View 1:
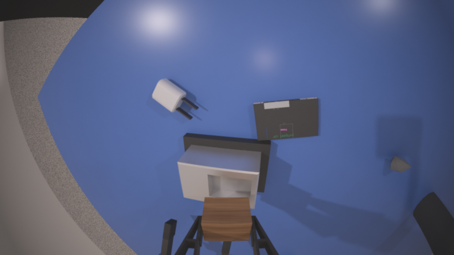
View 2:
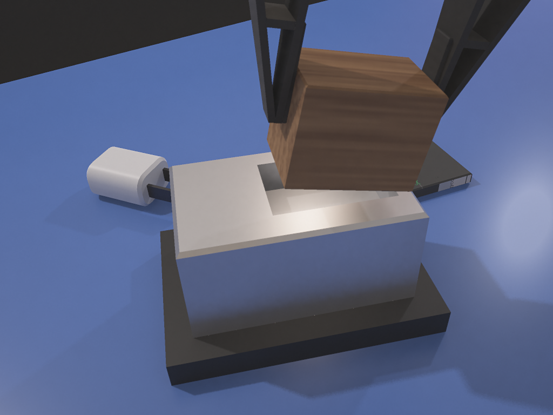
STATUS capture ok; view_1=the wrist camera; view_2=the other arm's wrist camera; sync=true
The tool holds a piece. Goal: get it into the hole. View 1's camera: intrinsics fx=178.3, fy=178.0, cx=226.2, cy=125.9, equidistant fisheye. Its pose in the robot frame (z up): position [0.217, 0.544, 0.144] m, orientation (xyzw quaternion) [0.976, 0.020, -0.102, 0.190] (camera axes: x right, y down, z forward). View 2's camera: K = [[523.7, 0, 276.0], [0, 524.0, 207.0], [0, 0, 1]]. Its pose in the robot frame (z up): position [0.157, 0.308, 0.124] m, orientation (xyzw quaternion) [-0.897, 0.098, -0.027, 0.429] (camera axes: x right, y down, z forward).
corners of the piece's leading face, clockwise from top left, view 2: [268, 141], [379, 146], [409, 191], [285, 189]
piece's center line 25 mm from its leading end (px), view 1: [226, 229]
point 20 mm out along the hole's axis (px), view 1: [224, 204]
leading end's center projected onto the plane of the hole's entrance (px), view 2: [335, 199]
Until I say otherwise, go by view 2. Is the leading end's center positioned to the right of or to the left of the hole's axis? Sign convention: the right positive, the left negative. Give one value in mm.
+3.4
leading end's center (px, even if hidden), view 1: [226, 206]
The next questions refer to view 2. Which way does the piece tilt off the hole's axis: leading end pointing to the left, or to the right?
left
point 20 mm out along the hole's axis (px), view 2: [326, 123]
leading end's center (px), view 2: [336, 166]
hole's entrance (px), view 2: [324, 179]
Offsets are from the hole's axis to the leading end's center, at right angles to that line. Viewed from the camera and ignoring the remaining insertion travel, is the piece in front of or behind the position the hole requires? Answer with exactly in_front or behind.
in_front
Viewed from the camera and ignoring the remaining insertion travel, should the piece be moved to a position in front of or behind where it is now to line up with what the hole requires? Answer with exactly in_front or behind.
behind
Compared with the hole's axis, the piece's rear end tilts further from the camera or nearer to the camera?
further
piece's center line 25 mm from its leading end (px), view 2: [359, 84]
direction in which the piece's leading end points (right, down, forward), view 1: [0.00, -0.37, 0.93]
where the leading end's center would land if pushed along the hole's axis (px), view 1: [229, 197]
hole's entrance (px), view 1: [229, 189]
